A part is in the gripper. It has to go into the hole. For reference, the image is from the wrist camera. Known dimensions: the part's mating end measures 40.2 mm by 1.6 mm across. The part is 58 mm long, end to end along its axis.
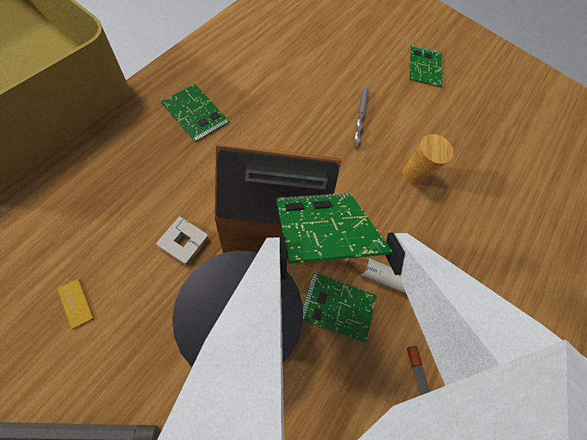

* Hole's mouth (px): (286, 179)
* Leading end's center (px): (313, 196)
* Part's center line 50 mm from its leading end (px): (336, 246)
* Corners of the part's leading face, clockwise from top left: (276, 197), (350, 192), (349, 195), (276, 200)
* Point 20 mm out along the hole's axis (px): (287, 195)
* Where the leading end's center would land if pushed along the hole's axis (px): (311, 187)
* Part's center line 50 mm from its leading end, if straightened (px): (325, 251)
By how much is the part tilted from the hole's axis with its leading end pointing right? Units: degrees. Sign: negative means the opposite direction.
-5
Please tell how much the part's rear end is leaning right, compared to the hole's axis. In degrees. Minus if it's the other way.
5
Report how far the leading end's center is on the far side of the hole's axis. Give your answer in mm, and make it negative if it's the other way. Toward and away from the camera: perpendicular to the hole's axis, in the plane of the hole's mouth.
7.2
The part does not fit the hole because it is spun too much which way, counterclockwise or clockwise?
counterclockwise
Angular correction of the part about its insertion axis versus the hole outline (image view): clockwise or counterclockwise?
clockwise
